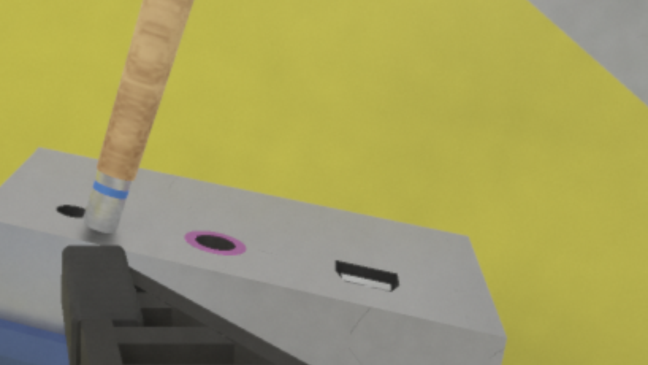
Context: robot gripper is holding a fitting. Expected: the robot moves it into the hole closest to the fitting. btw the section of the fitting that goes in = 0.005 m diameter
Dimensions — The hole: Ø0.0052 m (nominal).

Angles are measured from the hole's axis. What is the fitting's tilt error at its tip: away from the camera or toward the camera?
The tip is off by 4.6° toward the camera.

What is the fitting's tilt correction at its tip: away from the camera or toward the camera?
The tip needs 4.6° away from the camera.

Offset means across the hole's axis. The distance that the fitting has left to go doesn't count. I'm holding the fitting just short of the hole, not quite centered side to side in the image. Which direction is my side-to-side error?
Rightward.

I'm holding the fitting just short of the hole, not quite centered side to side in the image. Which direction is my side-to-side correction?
Leftward.

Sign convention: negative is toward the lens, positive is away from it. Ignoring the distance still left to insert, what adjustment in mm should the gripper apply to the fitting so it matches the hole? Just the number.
6.0

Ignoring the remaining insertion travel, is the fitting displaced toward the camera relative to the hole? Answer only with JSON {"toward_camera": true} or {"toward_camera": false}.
{"toward_camera": true}

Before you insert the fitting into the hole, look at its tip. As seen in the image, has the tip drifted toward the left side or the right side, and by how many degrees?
The left side, 8.4 degrees

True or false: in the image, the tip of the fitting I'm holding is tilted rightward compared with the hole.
False
